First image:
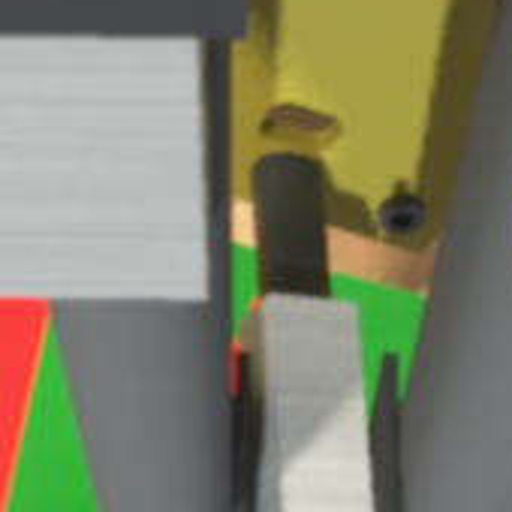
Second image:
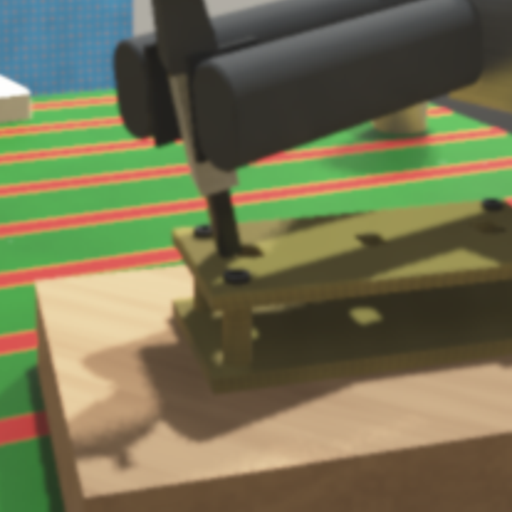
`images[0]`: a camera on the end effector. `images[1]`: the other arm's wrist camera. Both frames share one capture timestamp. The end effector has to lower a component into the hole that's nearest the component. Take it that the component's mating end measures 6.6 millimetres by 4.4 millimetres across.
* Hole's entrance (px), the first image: (301, 131)
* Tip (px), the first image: (285, 166)
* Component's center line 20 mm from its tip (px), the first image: (300, 372)
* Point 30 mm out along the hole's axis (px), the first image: (302, 409)
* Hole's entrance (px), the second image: (248, 250)
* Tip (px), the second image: (228, 247)
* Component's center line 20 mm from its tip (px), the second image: (208, 152)
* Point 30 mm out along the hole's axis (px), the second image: (247, 90)
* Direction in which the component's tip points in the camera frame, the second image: [0.16, 0.93, 0.34]
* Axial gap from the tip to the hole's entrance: 1 mm
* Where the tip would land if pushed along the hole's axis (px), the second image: (228, 252)
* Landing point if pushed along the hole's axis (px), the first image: (285, 157)
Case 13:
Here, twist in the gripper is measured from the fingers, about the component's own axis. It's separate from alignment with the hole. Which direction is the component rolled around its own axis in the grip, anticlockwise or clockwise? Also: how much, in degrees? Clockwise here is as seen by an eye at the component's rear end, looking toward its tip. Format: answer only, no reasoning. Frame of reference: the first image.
24° clockwise
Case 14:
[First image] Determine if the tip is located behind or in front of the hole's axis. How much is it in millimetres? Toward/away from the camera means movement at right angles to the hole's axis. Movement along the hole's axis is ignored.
3 mm behind
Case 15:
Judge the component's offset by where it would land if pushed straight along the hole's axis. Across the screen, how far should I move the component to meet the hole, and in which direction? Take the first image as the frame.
2 mm to the right
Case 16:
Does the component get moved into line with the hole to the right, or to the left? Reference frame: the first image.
right
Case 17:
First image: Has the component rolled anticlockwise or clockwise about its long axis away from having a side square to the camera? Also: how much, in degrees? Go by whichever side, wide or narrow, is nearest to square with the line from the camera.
28° clockwise
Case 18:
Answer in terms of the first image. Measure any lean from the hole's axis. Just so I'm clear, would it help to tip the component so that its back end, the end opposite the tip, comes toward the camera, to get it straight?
Yes
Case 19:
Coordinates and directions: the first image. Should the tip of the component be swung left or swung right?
It should be swung right.
